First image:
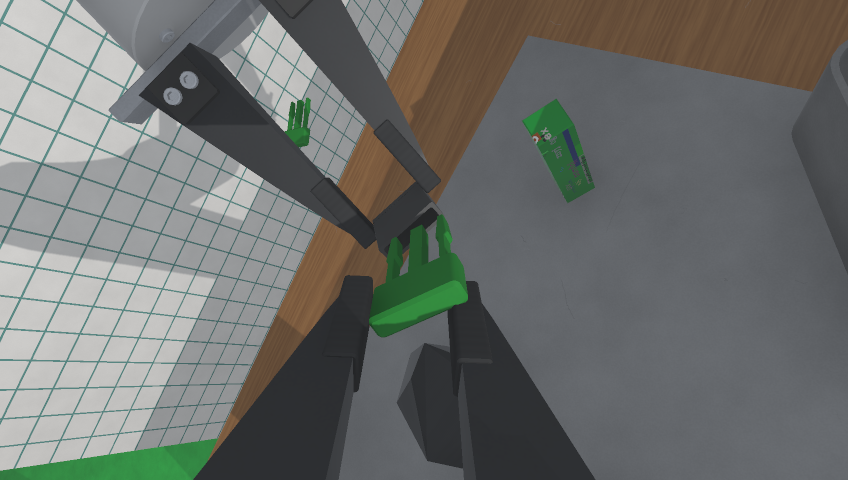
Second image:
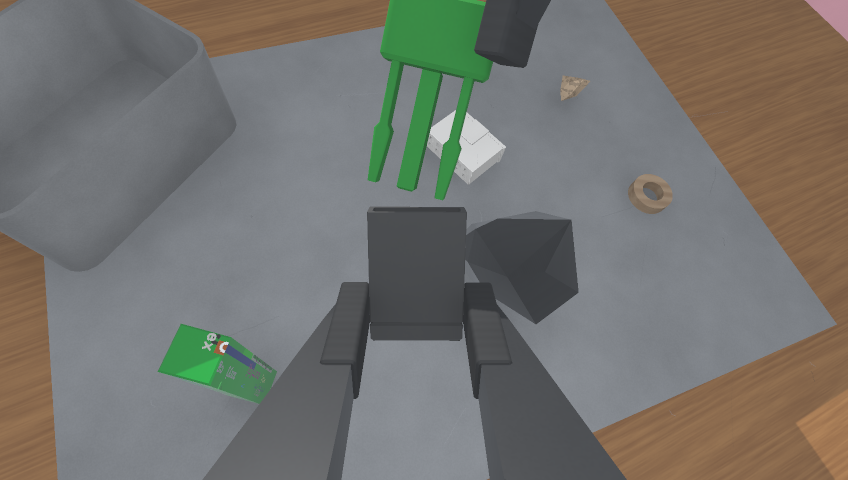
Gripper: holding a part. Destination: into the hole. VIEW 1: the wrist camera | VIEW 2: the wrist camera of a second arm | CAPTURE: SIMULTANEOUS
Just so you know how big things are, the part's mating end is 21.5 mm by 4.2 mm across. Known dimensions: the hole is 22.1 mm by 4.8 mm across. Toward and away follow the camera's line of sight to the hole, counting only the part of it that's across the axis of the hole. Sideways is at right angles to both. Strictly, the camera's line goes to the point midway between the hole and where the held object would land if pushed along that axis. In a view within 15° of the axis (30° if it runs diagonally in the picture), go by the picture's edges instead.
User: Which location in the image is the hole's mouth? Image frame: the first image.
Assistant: x=411, y=232
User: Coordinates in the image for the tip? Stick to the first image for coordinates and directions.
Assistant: x=419, y=231
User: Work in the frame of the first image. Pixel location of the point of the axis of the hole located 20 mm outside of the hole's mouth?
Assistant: x=421, y=253
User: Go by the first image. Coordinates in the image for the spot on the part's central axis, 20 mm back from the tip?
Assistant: x=418, y=262
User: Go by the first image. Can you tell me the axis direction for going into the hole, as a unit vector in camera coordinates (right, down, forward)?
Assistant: [-0.17, -0.34, 0.93]
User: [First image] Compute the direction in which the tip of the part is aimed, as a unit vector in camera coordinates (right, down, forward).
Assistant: [0.00, -0.48, 0.88]
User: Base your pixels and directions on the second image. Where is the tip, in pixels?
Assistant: x=406, y=189
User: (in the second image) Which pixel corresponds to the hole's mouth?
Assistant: x=417, y=209
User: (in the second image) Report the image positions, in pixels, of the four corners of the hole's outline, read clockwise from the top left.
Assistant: x=374, y=207, x=460, y=207, x=461, y=211, x=372, y=211
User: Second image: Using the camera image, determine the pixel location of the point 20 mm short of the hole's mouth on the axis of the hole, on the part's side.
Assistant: x=417, y=127
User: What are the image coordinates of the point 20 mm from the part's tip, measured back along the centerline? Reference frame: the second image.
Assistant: x=425, y=107
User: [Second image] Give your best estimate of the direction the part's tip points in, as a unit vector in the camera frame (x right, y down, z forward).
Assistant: [-0.23, 0.93, 0.27]
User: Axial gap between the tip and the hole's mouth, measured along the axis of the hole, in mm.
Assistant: 5.2 mm
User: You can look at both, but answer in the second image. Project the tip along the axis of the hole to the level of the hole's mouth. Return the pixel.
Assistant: x=406, y=209
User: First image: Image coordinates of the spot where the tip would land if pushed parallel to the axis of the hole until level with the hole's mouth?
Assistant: x=417, y=227
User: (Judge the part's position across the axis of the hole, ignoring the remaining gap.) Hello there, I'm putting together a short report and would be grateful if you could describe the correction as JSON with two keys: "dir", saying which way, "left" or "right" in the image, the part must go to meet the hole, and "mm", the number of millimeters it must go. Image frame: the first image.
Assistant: {"dir": "left", "mm": 2.5}
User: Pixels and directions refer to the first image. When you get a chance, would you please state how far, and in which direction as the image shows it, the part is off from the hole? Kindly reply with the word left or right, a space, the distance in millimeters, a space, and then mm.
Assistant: right 2.5 mm
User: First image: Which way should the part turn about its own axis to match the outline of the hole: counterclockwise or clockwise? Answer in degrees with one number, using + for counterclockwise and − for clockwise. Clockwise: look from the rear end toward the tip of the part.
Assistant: 11
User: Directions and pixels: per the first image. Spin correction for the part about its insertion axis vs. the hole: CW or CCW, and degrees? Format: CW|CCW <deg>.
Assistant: CCW 11
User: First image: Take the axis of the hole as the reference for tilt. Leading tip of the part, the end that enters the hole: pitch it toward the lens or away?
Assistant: Away
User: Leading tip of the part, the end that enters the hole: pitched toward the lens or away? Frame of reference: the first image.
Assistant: Toward the lens
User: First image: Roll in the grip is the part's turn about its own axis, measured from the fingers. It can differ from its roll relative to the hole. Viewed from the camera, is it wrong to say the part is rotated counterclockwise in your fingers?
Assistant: No
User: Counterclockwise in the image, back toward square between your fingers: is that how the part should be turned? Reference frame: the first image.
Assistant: No
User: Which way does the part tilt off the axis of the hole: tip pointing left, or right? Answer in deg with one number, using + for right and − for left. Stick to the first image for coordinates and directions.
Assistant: 12
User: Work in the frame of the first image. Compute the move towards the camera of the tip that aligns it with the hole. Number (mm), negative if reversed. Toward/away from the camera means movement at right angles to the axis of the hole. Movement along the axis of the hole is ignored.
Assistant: -1.1
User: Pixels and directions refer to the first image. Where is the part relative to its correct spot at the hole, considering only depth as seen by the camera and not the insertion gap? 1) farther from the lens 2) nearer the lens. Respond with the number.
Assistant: 2
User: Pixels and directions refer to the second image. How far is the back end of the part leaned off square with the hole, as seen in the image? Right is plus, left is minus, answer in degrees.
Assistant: 13°
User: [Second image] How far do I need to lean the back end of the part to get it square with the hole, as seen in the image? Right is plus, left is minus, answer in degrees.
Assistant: -13°
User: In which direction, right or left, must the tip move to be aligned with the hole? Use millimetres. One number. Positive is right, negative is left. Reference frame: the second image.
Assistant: 2.7
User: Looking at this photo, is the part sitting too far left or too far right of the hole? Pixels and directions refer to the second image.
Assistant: It's sitting too far left.
